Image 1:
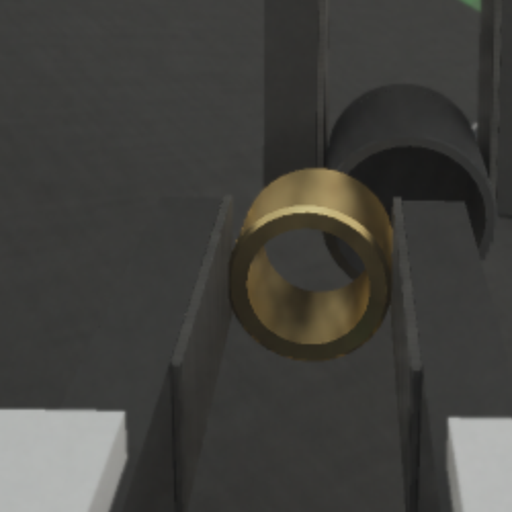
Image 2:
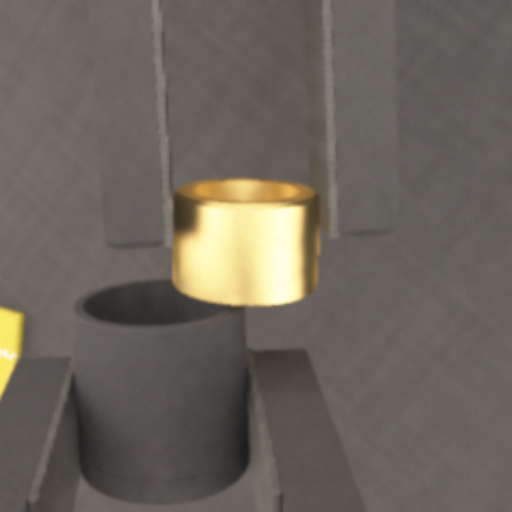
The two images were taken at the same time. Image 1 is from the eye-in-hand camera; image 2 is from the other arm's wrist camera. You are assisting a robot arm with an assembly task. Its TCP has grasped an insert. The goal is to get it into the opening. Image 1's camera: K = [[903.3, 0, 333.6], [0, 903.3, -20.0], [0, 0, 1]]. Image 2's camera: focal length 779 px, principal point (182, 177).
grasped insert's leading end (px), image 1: (318, 240)
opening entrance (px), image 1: (408, 218)
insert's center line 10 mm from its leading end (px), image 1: (311, 272)
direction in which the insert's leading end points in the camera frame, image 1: [0.07, -0.15, 0.99]
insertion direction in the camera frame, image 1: [0.04, -0.18, 0.98]
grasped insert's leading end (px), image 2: (244, 281)
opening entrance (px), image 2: (158, 301)
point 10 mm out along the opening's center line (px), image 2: (155, 235)
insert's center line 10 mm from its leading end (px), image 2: (245, 217)
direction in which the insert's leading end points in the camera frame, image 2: [0.00, 0.99, 0.17]
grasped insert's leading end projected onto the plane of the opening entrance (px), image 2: (245, 292)
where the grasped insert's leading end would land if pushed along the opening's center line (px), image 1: (318, 234)

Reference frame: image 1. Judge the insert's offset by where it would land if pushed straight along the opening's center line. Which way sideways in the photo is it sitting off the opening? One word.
left

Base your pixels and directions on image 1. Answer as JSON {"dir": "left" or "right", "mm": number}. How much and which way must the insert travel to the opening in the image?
{"dir": "right", "mm": 13}

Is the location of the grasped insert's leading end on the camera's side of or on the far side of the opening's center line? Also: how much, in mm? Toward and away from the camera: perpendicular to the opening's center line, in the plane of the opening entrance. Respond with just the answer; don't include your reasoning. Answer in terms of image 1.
3 mm to the far side

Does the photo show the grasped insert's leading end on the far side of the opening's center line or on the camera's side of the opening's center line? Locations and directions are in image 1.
far side

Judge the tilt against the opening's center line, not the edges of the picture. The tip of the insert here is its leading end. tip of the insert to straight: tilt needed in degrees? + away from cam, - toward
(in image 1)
-2.0°

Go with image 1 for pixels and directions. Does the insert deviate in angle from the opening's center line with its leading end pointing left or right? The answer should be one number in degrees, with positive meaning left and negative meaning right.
-2.1

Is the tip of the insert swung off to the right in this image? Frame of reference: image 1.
Yes.

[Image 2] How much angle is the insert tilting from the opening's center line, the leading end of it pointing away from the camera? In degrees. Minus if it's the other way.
1.9
